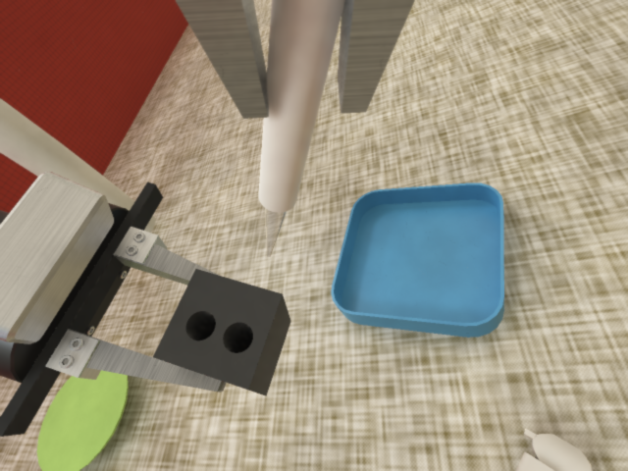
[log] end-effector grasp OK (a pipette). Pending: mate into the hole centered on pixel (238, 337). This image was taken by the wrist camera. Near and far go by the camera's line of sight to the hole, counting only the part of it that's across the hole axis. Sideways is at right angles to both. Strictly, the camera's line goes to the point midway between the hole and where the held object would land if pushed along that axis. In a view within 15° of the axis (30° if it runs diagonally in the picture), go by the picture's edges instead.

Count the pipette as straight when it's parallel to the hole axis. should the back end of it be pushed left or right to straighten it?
left

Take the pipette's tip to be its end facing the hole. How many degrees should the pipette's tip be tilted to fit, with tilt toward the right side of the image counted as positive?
10°

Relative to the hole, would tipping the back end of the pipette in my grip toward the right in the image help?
No

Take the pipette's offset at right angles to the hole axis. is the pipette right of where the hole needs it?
yes

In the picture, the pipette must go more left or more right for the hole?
More left

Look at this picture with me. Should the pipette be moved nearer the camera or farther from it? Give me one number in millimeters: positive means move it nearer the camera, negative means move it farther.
+18.3 mm
